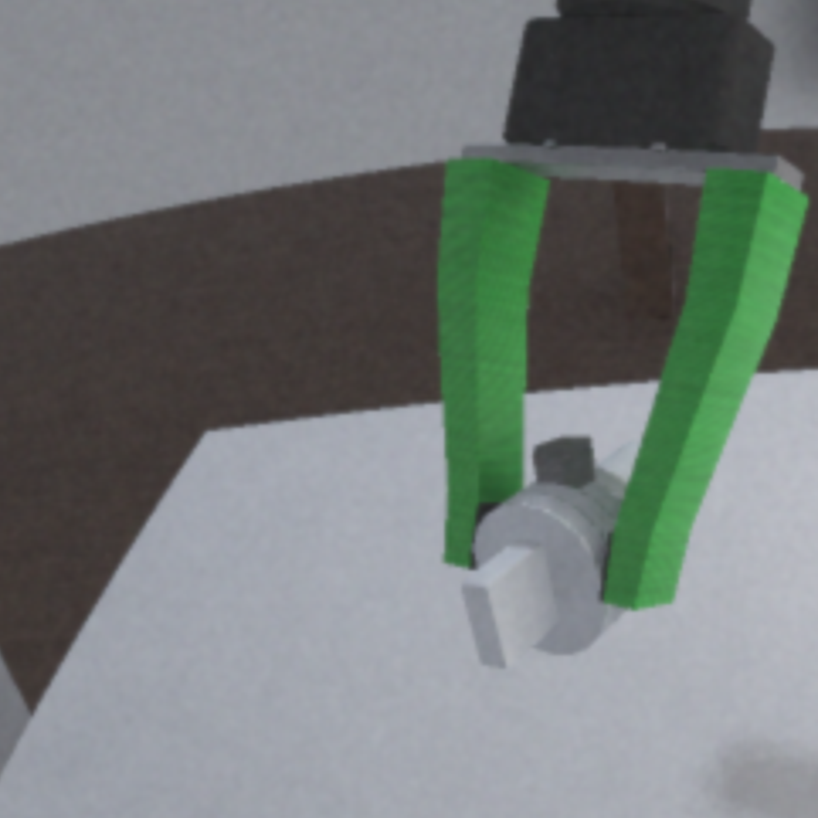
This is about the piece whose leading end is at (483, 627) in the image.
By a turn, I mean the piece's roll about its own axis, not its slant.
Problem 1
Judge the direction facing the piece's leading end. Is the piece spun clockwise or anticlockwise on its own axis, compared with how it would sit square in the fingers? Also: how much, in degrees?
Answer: Anticlockwise, 7 deg
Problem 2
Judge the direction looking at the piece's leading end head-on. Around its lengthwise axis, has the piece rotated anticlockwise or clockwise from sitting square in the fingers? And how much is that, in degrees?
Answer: Anticlockwise, 7 deg
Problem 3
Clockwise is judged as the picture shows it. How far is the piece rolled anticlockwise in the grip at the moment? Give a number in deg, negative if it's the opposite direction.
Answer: 7
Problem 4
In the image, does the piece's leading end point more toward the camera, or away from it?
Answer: Toward
